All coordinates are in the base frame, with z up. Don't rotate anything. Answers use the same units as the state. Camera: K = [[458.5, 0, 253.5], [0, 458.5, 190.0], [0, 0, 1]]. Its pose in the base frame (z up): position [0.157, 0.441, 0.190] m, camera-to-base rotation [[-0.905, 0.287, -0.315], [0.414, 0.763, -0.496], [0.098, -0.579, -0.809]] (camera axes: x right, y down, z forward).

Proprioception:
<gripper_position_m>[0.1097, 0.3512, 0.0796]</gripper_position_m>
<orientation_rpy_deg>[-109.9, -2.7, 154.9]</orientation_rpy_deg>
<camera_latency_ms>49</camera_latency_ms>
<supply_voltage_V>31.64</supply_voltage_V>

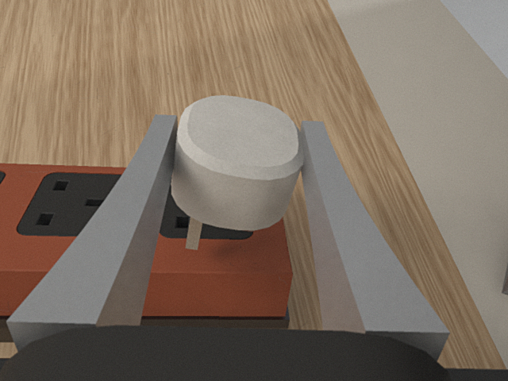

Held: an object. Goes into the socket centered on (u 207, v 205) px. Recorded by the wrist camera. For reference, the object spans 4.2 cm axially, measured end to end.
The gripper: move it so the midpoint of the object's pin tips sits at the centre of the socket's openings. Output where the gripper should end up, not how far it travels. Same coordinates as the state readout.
[0.1073, 0.3316, 0.0632]
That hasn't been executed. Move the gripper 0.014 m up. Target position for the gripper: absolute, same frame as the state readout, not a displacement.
[0.1097, 0.3512, 0.0936]
